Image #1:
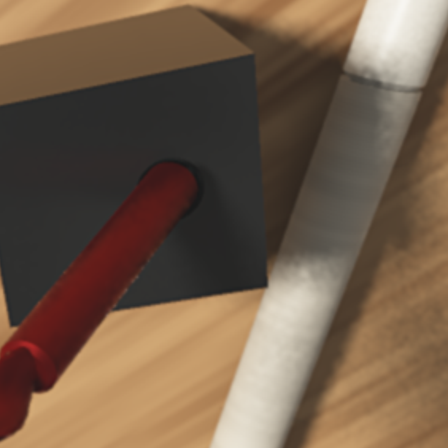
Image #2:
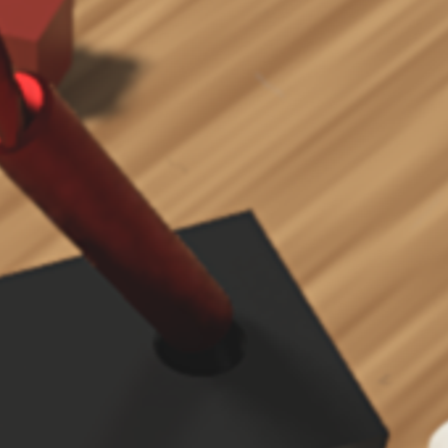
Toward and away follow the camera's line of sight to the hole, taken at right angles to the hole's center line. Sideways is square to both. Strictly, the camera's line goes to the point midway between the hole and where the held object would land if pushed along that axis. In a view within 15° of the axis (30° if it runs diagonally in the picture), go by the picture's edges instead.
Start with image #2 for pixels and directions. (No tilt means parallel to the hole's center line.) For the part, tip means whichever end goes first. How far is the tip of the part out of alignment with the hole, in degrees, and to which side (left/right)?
22 degrees, right
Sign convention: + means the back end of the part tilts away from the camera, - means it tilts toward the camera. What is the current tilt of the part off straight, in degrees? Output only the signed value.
-22
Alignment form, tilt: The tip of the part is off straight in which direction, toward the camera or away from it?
The tip is off straight by 22° away from the camera.
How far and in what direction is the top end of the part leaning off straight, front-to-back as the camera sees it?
22° toward the camera
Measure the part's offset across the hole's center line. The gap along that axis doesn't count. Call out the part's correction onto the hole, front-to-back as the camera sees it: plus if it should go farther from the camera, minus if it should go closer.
-1.1 mm
